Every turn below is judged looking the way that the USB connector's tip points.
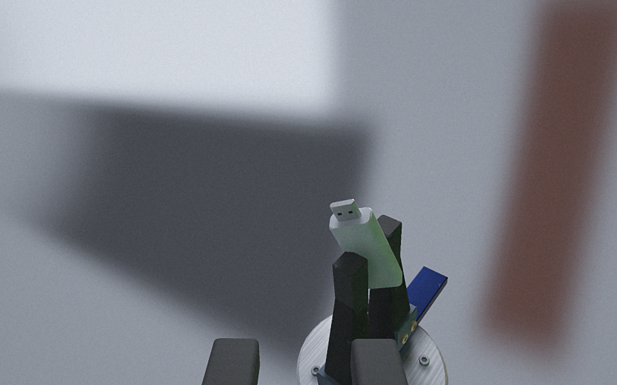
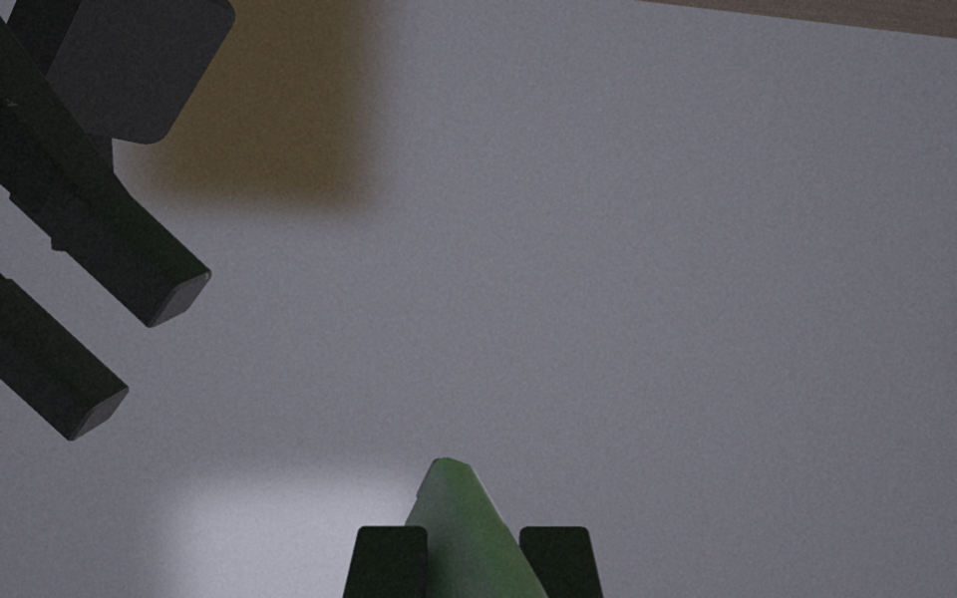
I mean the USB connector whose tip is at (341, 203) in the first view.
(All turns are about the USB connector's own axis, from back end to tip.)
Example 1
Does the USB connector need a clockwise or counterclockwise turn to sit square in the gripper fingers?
counterclockwise
